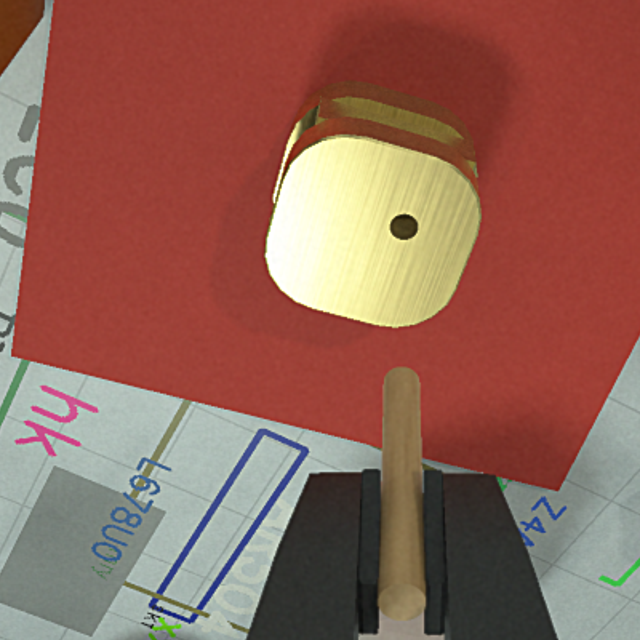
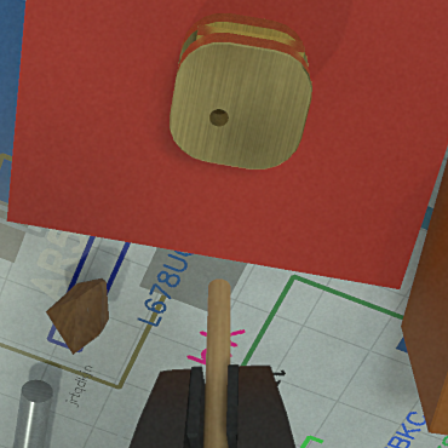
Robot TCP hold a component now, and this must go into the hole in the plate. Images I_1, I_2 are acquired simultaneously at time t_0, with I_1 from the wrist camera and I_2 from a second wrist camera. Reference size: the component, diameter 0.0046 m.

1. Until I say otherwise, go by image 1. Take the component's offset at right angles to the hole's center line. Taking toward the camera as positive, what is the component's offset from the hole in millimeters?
10 mm
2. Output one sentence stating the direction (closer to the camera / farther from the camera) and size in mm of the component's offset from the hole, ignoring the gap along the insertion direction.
The component is 10 mm closer to the camera.
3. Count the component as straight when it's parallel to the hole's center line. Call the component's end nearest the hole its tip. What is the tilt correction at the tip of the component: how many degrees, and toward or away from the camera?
7° toward the camera
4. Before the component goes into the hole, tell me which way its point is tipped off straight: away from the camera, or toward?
Away
